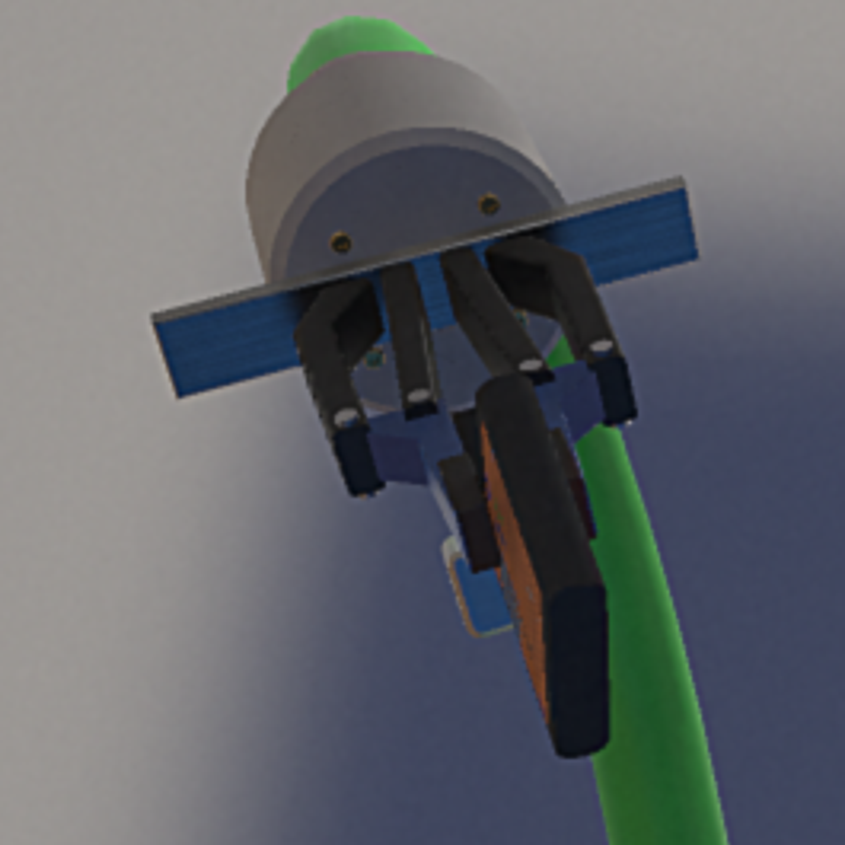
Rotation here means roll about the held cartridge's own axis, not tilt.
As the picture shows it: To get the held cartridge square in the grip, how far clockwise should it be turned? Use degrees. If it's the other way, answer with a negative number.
-5.7
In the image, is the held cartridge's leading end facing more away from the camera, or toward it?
Toward
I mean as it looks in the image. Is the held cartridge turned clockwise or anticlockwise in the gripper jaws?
Clockwise
